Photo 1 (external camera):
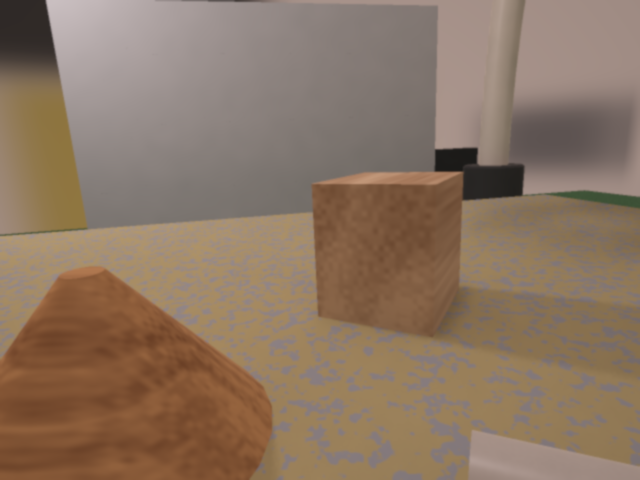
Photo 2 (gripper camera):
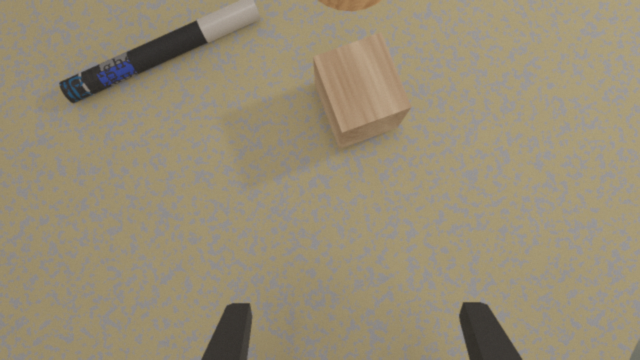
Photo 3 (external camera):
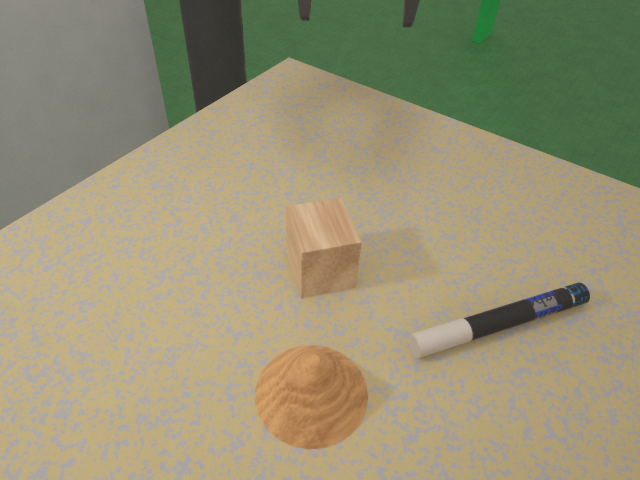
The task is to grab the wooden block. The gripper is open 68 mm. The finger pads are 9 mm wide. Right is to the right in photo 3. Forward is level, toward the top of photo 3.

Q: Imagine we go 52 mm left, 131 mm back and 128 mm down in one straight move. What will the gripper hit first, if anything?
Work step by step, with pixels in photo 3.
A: Path of the gripper's tip: (356, 22) to (277, 273)
Height above the table: 148 mm to 19 mm
After 142 mm, a finger hits the wooden block at (348, 213).
Answer: The wooden block
